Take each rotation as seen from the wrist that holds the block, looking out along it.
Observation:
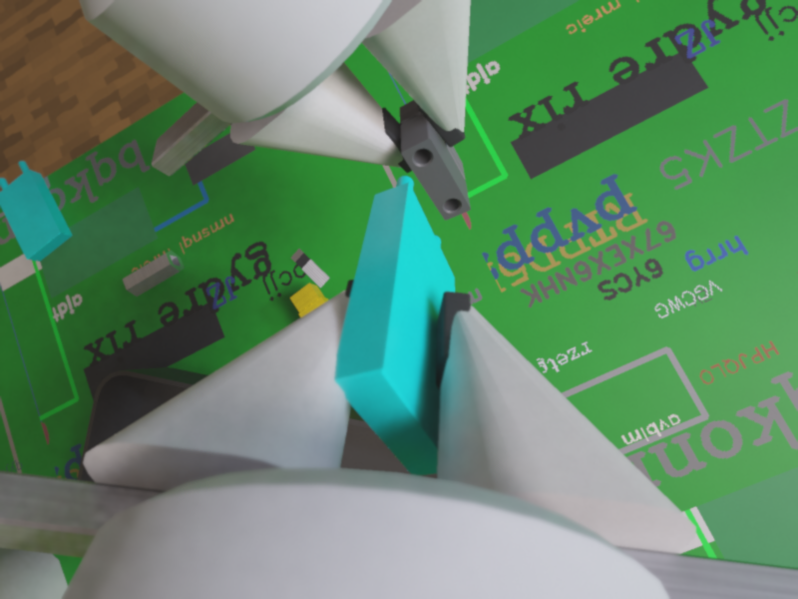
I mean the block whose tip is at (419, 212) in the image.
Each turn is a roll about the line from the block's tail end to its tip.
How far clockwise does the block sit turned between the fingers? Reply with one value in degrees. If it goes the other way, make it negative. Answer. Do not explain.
-30
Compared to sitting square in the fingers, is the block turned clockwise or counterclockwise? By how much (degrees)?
30° counterclockwise
